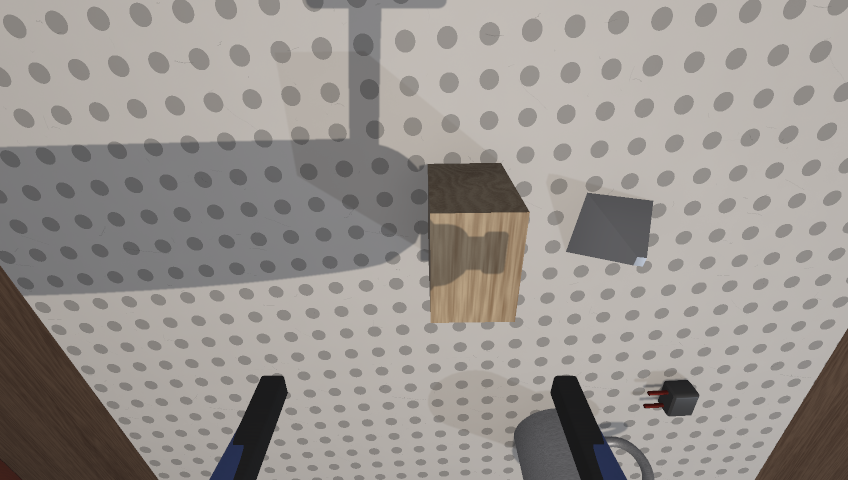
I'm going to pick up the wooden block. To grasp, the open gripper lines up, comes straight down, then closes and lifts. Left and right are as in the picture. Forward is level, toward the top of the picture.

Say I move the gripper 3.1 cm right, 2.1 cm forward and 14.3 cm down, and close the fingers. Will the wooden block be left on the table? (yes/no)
yes
